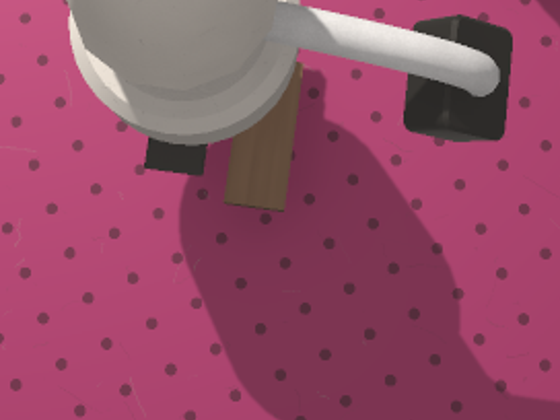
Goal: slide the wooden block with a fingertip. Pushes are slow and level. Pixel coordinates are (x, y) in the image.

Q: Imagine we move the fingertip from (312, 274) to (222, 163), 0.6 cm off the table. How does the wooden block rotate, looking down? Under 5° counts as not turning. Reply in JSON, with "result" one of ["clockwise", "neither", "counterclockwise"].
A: {"result": "clockwise"}

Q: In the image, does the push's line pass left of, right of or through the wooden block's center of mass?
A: Left of it

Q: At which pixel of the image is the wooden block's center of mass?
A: (264, 134)
